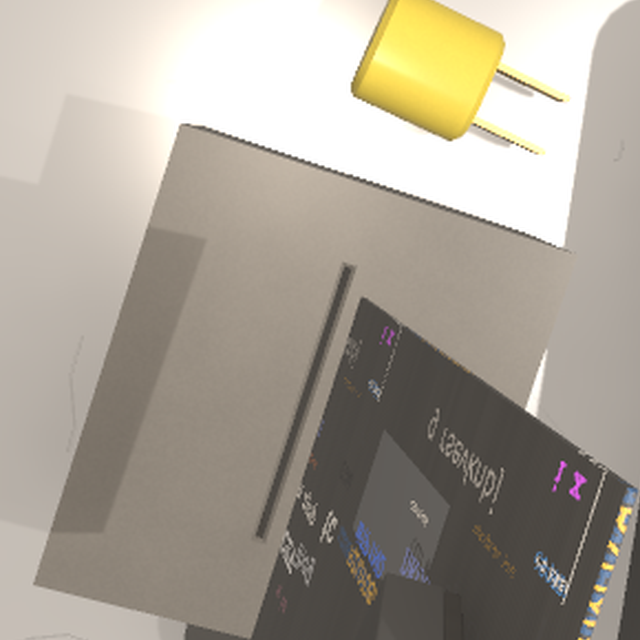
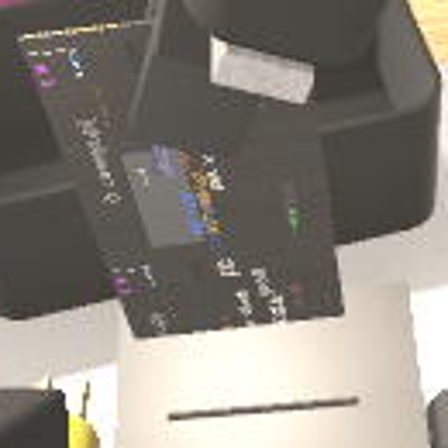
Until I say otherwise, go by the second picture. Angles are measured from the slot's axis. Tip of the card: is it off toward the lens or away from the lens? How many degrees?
Toward the lens, 8.6°
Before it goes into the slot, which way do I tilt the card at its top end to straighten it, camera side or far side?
Camera side
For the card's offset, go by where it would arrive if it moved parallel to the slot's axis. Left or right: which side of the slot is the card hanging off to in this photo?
left
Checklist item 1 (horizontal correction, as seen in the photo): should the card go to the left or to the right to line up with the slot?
Right
